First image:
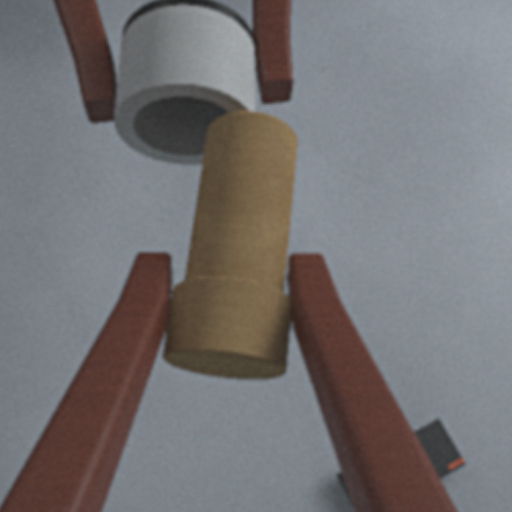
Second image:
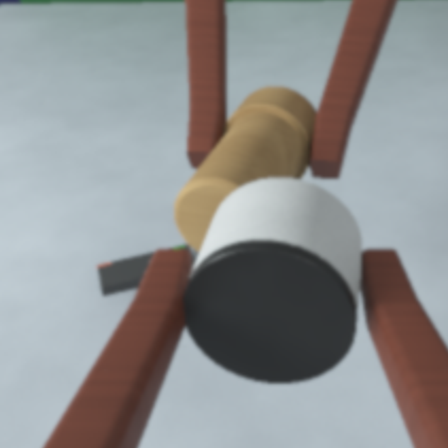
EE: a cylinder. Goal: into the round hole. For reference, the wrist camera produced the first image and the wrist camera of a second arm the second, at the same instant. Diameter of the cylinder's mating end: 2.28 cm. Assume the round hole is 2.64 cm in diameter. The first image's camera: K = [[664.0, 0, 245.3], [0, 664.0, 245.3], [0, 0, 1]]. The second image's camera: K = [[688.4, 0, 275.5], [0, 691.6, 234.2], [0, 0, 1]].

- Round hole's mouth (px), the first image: [185, 128]
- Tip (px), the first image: [253, 133]
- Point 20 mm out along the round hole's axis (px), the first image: [182, 197]
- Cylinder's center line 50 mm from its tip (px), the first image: [229, 327]
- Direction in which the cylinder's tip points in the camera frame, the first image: [0.11, -0.92, 0.37]
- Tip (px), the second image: [216, 223]
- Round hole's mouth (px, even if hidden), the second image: [285, 244]
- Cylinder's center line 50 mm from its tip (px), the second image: [271, 139]
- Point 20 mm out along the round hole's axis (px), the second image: [296, 199]
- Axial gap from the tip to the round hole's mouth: 3.0 mm
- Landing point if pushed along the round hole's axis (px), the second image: [213, 230]
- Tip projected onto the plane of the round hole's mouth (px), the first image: [252, 123]

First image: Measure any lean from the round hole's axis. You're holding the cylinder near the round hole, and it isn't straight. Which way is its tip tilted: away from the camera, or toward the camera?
toward

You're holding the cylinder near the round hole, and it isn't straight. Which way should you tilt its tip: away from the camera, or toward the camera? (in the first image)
away

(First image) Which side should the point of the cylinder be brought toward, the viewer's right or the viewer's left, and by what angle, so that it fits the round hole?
The viewer's left, 7°

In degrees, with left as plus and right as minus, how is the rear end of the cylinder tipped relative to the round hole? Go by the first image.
+7°

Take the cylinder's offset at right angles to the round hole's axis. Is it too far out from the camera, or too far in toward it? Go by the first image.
Too far in toward the camera, 2.6 mm.

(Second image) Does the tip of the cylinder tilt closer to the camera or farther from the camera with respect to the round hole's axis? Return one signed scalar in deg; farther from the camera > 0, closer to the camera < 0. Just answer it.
-1
